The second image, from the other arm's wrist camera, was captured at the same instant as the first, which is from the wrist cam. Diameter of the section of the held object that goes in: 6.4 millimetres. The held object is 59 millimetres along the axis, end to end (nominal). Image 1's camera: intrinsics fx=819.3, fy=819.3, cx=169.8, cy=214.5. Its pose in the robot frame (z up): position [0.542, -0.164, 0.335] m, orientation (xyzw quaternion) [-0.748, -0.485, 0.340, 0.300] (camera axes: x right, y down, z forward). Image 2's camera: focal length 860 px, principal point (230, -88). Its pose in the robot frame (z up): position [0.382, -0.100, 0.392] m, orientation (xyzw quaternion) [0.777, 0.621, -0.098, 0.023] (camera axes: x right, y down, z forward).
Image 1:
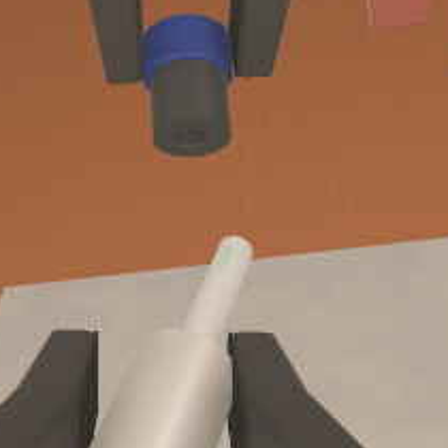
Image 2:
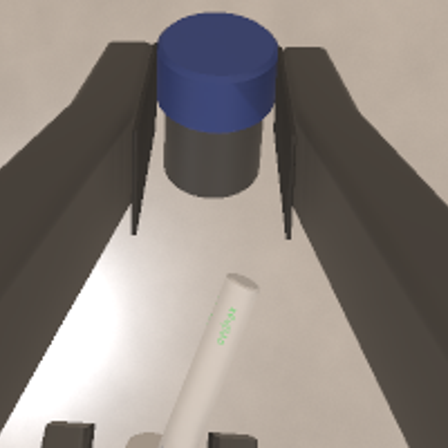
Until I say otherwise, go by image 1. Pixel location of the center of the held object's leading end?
(236, 249)
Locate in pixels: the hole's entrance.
(191, 138)
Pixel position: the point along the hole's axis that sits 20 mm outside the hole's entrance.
(197, 230)
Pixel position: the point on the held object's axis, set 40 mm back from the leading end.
(172, 403)
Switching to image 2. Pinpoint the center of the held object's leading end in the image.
(244, 280)
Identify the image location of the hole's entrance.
(211, 163)
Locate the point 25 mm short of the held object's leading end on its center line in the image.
(188, 420)
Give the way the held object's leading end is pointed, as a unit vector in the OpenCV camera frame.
[0.39, -0.92, 0.12]
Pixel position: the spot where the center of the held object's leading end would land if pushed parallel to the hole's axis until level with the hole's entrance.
(252, 172)
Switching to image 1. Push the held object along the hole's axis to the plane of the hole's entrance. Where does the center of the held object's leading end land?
(226, 133)
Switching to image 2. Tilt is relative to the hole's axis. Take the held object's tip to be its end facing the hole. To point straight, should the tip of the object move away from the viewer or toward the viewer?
toward
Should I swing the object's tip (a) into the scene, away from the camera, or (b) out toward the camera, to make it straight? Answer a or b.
b
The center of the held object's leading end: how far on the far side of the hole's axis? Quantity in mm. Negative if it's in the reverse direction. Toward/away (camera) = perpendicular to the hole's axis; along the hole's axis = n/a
-1
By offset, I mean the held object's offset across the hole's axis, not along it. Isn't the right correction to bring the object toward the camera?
No
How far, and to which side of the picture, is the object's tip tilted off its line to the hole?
19° to the right
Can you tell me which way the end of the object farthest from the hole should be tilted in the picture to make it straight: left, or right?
Right
